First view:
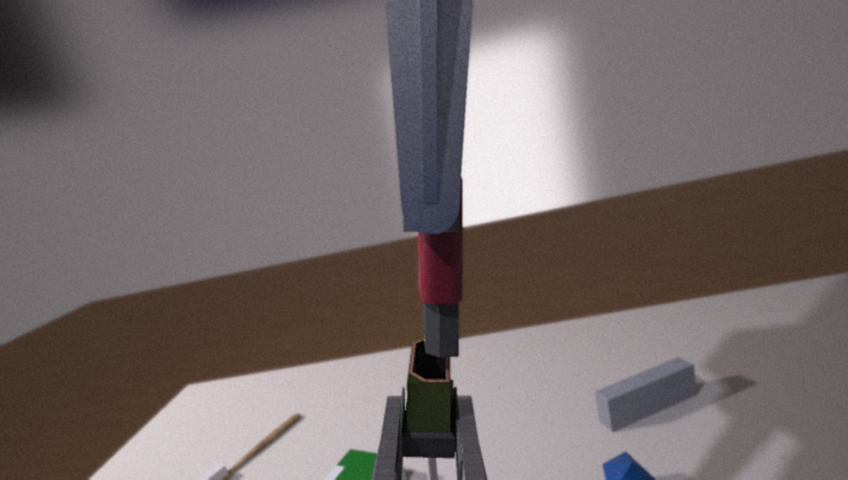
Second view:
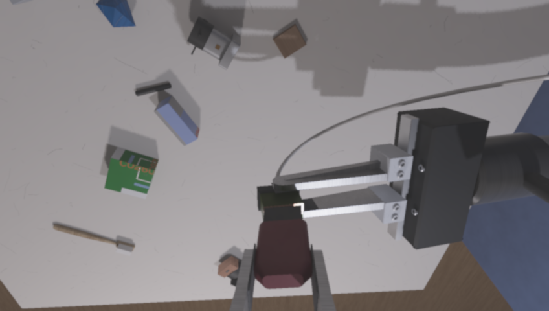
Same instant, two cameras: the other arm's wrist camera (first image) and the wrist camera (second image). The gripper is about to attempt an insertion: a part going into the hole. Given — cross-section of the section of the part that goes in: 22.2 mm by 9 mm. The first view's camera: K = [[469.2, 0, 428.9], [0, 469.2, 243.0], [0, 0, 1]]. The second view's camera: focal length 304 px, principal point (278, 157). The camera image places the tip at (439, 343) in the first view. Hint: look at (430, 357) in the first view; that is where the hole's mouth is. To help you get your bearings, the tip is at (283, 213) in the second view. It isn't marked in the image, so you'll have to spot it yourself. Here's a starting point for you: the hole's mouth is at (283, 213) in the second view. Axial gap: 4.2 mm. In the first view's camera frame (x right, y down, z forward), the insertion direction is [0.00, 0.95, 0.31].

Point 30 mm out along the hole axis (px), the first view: (430, 264)
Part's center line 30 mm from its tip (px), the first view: (439, 245)
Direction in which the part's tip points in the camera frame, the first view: [0.01, 0.99, 0.14]
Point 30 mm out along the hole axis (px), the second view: (293, 243)
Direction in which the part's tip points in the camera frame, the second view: [0.02, -0.38, 0.92]
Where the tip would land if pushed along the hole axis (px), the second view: (282, 209)
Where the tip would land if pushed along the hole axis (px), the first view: (439, 355)
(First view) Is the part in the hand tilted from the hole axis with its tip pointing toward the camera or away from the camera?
Toward
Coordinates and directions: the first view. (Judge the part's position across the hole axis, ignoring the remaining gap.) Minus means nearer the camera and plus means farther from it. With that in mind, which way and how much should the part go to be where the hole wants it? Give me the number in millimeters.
-1 mm
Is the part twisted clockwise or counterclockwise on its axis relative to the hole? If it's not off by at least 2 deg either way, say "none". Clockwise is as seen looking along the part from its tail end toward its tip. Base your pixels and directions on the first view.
Counterclockwise
